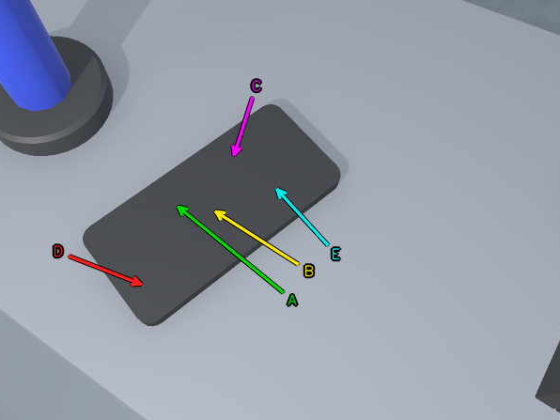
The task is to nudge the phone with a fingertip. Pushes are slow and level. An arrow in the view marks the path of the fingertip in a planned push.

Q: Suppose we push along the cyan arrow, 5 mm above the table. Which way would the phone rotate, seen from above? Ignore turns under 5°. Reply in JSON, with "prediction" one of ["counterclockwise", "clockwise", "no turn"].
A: {"prediction": "counterclockwise"}
